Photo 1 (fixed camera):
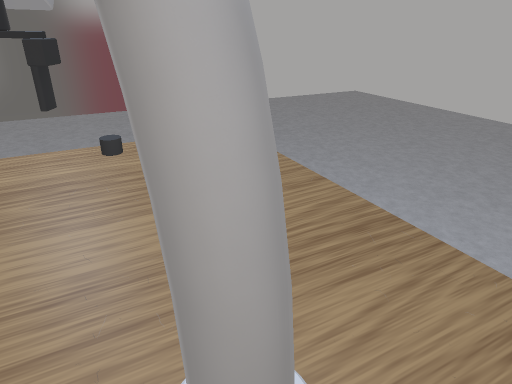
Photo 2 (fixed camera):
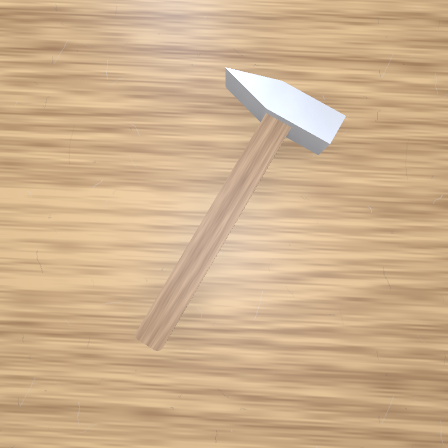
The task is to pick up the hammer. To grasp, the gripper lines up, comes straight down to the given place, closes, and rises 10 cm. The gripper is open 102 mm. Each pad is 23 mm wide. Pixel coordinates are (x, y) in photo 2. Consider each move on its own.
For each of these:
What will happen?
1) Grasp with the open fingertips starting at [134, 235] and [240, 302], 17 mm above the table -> It swings in the fingers, since they grip too far from its center of mass.
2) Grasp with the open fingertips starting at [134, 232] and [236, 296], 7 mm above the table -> It swings in the fingers, since they grip too far from its center of mass.
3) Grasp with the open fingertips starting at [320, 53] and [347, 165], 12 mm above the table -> It slips out as the fingers close.
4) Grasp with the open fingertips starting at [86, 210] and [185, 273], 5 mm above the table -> A finger hits the hammer on the way in.
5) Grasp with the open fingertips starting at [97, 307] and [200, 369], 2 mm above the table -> It swings in the fingers, since they grip too far from its center of mass.
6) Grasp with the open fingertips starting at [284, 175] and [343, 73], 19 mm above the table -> It's held firmly, and lifts cleanly.
